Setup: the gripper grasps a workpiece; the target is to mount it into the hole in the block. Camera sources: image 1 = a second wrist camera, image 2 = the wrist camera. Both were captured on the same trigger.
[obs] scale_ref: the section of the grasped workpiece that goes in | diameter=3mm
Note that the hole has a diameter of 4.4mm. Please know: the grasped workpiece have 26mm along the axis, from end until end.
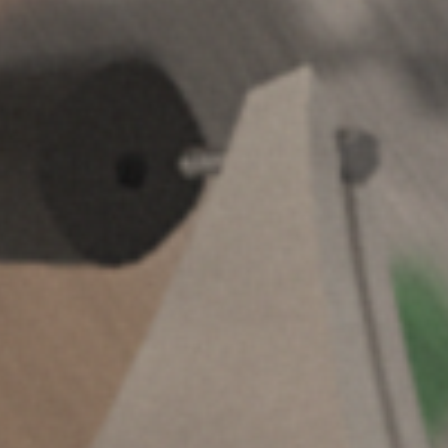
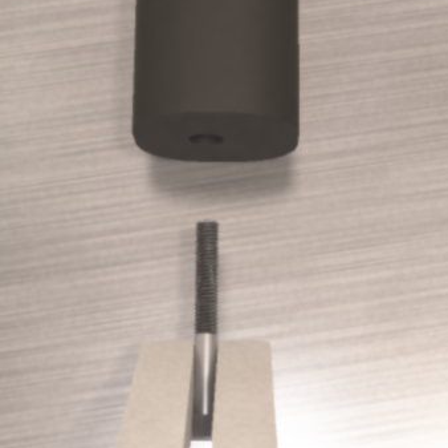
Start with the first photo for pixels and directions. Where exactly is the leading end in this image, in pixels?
[192, 163]
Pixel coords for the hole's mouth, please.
[132, 170]
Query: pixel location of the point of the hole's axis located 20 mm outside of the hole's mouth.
[247, 166]
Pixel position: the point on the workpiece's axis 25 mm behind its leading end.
[354, 156]
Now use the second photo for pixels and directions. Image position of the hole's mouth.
[206, 139]
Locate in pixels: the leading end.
[207, 222]
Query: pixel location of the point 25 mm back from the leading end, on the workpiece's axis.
[205, 429]
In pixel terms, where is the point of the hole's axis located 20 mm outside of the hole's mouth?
[203, 298]
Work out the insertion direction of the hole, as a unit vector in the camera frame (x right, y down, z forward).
[0.00, -0.97, 0.23]
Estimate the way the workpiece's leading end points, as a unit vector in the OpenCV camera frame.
[-0.01, -0.97, 0.23]
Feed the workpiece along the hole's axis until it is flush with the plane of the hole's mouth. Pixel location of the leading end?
[208, 140]
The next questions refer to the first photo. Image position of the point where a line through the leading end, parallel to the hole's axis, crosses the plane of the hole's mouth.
[134, 165]
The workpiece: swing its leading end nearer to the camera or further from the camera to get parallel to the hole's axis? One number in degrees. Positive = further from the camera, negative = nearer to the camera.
0
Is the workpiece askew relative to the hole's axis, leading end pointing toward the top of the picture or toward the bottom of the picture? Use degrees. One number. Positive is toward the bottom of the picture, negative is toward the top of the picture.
0
